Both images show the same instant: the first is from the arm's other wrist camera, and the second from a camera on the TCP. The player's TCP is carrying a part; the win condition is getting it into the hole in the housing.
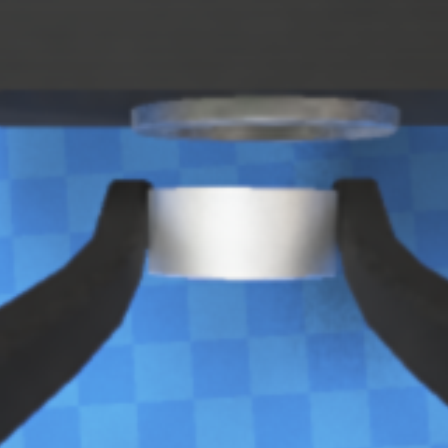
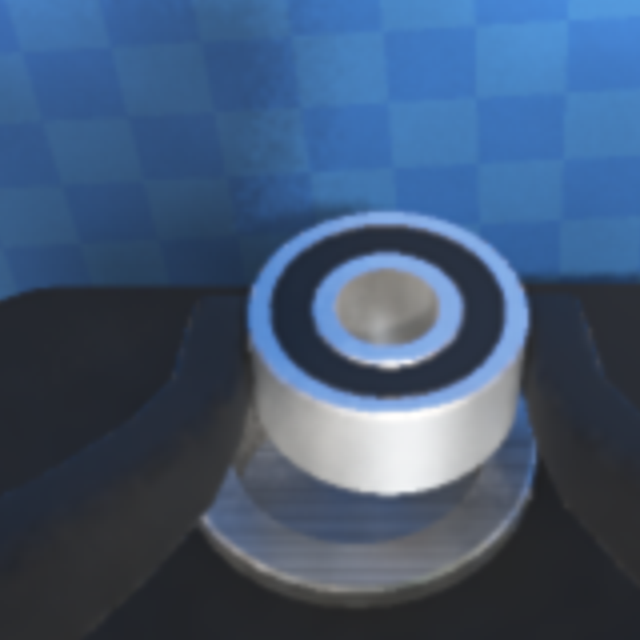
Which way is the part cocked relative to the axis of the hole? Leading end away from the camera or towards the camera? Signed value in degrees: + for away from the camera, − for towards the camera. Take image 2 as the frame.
0
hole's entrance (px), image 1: (264, 133)
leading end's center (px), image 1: (243, 190)
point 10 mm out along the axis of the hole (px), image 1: (264, 212)
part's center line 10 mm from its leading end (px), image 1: (242, 270)
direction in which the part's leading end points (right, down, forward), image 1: [0.01, -1.00, 0.05]
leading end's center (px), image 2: (386, 384)
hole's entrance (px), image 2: (357, 435)
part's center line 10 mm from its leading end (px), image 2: (387, 310)
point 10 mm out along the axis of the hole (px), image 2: (356, 366)
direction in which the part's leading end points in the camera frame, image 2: [0.01, 0.69, 0.73]
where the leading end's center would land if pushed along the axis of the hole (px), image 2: (386, 433)
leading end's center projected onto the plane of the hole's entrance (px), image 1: (243, 133)
